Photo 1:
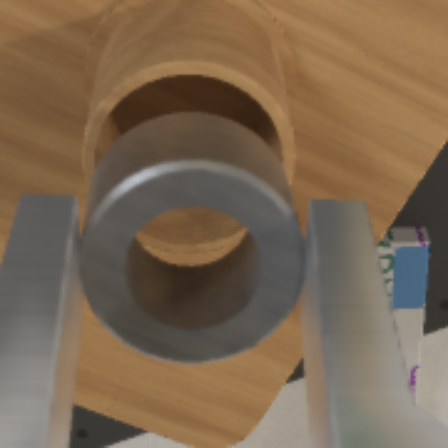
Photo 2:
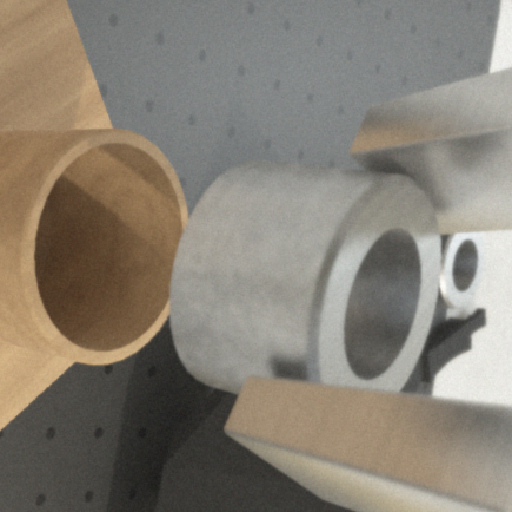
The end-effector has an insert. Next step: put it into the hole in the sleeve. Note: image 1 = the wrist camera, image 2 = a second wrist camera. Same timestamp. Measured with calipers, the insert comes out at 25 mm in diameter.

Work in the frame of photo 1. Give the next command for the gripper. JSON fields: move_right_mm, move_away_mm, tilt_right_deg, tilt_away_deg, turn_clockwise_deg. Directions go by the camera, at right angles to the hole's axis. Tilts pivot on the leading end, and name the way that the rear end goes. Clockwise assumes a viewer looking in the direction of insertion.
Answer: {"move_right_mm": -0.2, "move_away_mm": 2.5, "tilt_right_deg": -2, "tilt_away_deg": 5, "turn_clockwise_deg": 0}

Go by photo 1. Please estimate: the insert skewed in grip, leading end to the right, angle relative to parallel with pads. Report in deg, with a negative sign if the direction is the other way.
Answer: -1.9
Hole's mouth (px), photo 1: (189, 163)
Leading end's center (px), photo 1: (189, 210)
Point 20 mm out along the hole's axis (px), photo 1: (188, 237)
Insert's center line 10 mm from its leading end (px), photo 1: (191, 245)
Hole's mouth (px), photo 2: (113, 248)
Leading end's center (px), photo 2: (241, 275)
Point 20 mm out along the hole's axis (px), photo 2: (249, 264)
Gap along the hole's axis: 17.7 mm
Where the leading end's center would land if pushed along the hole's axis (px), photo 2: (124, 260)
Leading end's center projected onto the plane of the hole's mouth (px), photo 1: (190, 146)
